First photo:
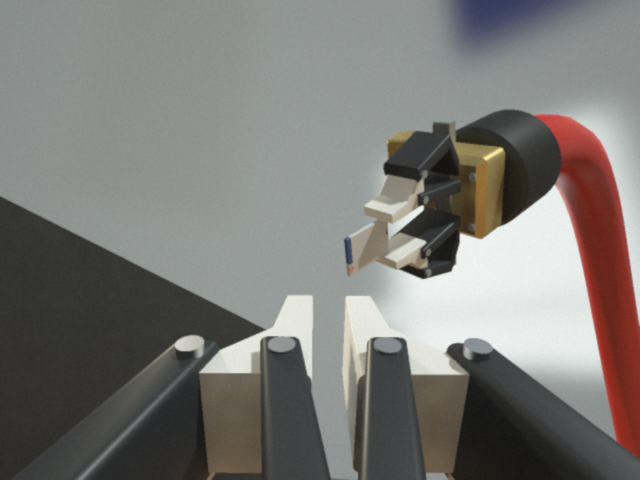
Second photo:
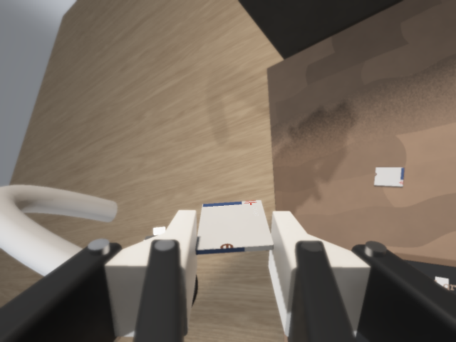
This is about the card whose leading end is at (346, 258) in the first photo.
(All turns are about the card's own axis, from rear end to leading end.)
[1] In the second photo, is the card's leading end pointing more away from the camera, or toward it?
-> Away
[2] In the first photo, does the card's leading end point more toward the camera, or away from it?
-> Toward
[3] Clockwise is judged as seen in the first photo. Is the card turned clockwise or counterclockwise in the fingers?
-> Clockwise
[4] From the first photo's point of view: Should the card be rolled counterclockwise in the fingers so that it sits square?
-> Yes
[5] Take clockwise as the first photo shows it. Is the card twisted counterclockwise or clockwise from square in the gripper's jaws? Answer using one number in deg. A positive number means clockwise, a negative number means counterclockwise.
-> 5
